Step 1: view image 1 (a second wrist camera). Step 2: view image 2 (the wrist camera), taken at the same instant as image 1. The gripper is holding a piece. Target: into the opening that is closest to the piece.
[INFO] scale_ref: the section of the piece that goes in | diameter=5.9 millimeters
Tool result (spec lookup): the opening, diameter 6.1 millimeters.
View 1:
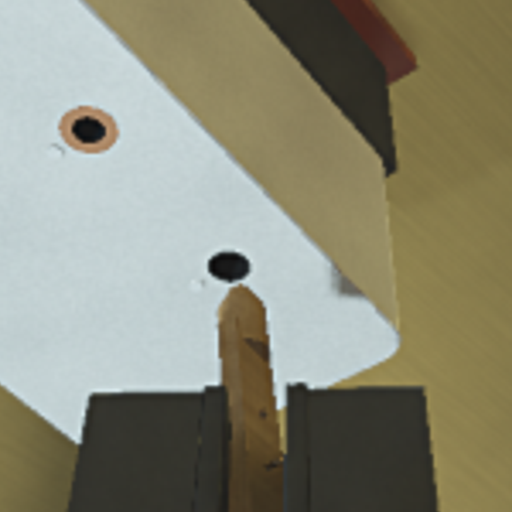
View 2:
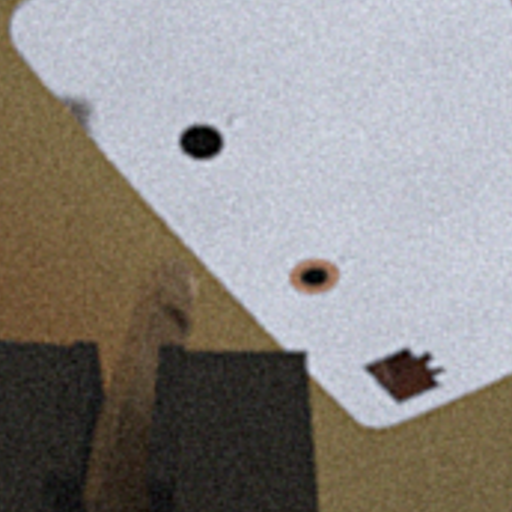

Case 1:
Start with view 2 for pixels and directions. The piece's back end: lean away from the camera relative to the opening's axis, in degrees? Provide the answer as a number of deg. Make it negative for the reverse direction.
-1
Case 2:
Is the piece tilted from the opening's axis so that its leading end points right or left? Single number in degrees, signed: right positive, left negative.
6
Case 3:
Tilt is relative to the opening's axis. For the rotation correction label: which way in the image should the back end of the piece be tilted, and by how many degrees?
Right, 6°
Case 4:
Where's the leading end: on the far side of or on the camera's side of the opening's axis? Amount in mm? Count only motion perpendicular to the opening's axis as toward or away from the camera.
far side, 9.5 mm
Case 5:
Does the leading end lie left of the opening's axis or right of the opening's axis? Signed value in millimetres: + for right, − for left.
-1.8
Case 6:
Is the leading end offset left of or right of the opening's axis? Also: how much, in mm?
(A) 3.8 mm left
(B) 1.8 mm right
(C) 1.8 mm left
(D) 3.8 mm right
C
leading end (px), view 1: (239, 291)
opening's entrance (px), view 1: (229, 266)
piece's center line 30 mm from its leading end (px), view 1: (260, 509)
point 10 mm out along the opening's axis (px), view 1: (225, 320)
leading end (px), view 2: (177, 266)
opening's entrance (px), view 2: (201, 142)
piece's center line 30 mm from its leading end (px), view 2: (127, 457)
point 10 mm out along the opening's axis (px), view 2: (198, 189)
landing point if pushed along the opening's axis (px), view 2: (183, 197)
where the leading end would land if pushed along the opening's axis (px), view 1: (243, 215)
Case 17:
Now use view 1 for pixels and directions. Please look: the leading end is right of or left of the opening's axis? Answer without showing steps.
right
